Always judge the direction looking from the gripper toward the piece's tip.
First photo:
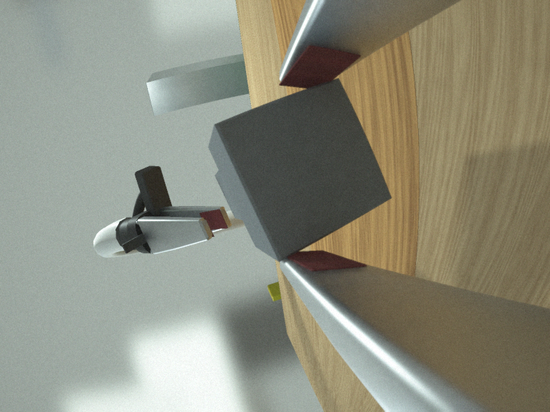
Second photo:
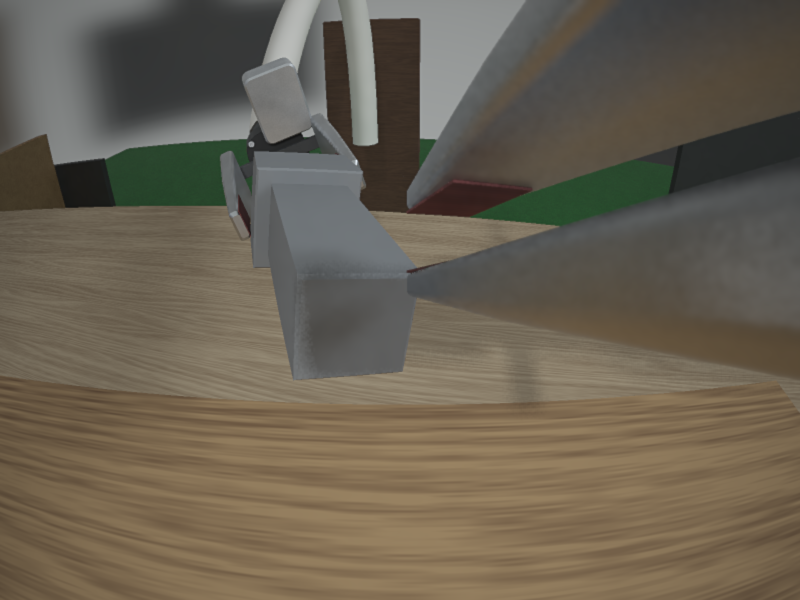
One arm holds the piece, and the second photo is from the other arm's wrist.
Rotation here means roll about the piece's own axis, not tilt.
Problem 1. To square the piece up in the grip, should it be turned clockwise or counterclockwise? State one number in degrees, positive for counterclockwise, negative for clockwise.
-26

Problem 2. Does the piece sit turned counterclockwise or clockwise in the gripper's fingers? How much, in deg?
Counterclockwise, 26°
